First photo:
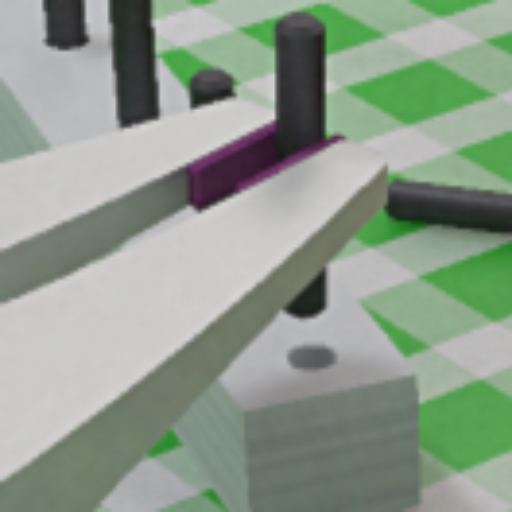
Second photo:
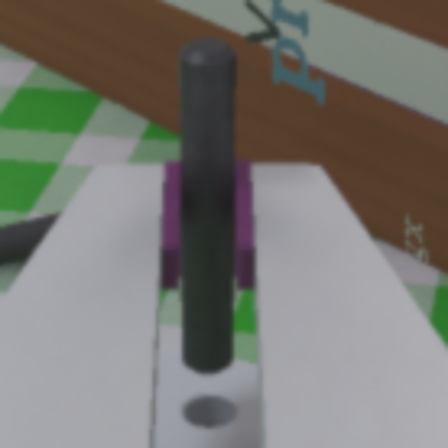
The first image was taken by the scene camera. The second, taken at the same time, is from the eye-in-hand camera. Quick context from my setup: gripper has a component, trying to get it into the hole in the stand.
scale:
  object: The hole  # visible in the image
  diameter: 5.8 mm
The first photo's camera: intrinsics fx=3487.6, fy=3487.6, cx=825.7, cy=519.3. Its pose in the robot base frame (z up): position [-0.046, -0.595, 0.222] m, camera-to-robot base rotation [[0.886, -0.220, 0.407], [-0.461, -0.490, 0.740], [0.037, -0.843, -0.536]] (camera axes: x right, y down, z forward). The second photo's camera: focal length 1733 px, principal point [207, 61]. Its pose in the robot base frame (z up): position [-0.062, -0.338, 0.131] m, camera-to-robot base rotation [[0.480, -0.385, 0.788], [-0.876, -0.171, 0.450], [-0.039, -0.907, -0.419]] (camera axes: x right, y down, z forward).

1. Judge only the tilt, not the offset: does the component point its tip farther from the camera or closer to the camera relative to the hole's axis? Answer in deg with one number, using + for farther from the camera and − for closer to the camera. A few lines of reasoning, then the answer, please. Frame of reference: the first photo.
If it were straight, the component would be seen about 61° from end-on
It's seen about 60° from end-on
Its top leans 61 - 60 = 1° closer to the camera, so its tip points farther from the camera
Answer: +1

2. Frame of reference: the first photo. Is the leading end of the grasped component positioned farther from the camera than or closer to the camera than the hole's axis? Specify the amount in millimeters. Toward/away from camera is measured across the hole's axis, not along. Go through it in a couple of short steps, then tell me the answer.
The first photo: tip at [303, 310], hole at [312, 356]
The second photo: tip at [207, 364], hole at [210, 409]
Let g be the gap along the axis, d the offset away from the first photo's camera, and s the offset to the right in the first photo
s ≈ -0.7 mm
In the first photo it looks 5.2 mm out along the axis: 0.87 g + 0.5 d = 5.2
In the second photo it looks 0.0 mm across the axis (right is positive): -0.65 d + 0.76 s = 0.0
Solving: g = 6.4 mm, d = -0.8 mm
Answer: 0.8 mm closer
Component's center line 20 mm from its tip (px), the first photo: [301, 155]
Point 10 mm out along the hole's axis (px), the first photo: [308, 280]
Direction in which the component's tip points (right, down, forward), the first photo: [-0.07, 0.83, 0.55]
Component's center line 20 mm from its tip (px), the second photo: [207, 197]
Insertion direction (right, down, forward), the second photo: [0.04, 0.91, 0.42]
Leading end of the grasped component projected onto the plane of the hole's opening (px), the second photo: [210, 415]
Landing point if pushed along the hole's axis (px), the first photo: [306, 360]
